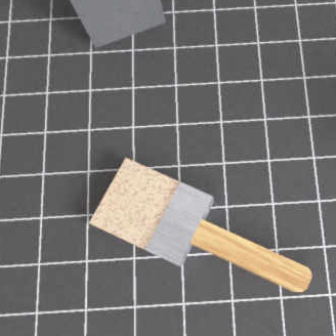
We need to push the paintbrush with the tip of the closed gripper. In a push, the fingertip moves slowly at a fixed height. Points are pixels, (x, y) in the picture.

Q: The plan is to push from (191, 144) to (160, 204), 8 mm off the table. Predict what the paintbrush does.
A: It slides, and turns counterclockwise by about 15° (seen from above).
